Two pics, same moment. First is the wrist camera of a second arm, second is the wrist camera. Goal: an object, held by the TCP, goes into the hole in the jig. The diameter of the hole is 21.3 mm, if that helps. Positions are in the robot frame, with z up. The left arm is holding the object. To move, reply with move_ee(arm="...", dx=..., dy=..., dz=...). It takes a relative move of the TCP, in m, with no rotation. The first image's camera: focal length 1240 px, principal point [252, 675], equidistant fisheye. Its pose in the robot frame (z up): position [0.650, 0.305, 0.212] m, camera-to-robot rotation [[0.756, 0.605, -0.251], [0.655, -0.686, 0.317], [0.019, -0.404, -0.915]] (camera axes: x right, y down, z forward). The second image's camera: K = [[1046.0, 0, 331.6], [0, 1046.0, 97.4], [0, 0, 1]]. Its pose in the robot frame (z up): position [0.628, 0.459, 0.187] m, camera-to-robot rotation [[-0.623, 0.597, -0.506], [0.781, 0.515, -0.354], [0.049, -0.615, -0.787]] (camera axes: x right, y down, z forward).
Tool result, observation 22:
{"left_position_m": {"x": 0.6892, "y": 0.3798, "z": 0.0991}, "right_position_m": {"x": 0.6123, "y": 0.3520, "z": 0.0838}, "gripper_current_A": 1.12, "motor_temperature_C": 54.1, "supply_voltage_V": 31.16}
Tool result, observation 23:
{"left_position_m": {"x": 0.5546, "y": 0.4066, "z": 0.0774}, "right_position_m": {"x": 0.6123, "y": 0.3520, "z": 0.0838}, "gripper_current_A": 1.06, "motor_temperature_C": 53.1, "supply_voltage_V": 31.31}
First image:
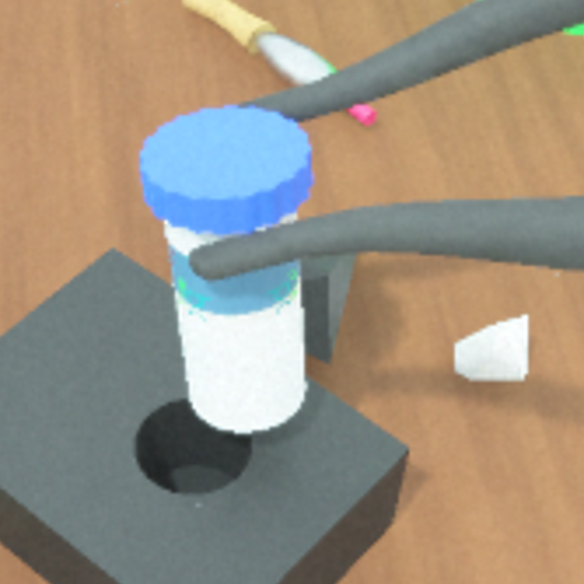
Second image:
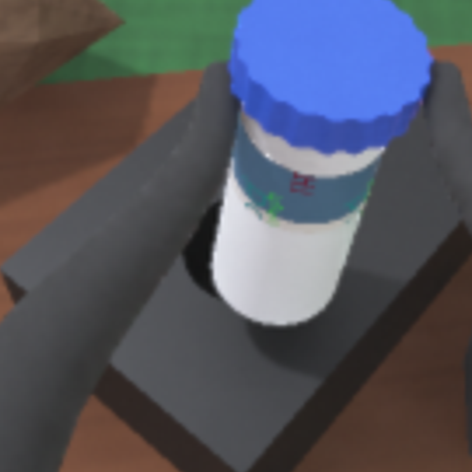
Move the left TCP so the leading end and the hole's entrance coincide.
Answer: move_ee(arm="left", dx=-0.0040, dy=-0.0102, dz=-0.0088)
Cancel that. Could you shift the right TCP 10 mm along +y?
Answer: move_ee(arm="right", dx=0.0000, dy=0.0100, dz=0.0000)
